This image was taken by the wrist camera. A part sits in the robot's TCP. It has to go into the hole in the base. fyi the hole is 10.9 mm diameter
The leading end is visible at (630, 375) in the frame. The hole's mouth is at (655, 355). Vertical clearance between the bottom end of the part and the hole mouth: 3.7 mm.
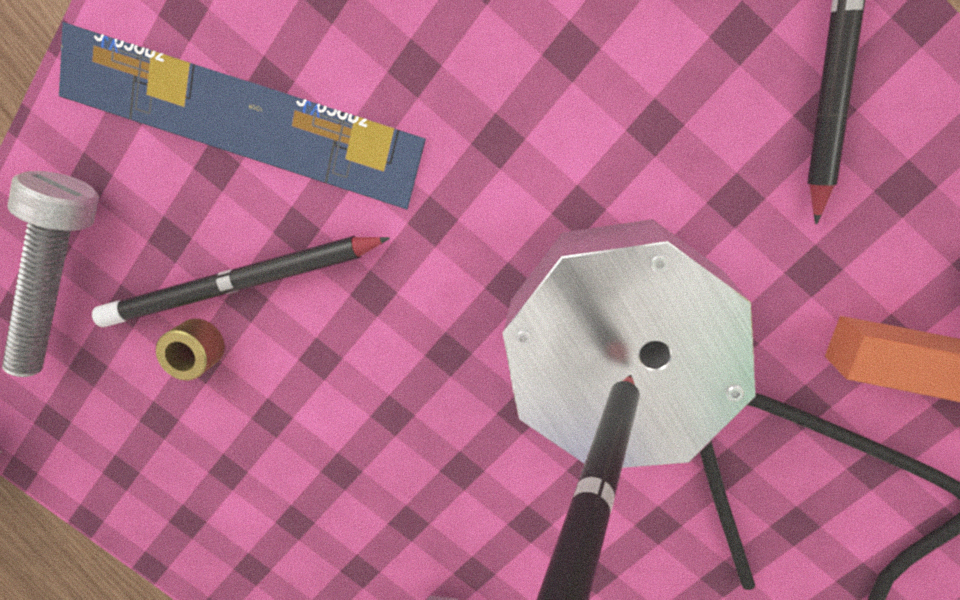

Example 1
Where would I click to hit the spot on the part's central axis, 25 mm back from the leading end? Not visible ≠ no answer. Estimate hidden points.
(620, 407)
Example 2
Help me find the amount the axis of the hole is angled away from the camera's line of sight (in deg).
25
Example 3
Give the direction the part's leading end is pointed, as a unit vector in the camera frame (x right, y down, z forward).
[0.34, -0.30, 0.89]
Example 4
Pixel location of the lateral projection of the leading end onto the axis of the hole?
(656, 359)
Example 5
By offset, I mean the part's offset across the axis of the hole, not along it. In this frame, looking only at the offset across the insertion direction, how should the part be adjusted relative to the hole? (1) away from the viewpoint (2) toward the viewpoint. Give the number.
2
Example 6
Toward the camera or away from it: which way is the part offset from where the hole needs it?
Away
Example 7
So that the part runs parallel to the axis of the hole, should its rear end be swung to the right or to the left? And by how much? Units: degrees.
12° right
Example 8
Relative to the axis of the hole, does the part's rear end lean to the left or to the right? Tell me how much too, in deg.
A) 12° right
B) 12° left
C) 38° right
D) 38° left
B
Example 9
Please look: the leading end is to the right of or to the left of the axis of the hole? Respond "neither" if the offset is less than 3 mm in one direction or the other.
Left
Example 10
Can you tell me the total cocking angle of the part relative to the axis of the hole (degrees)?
12
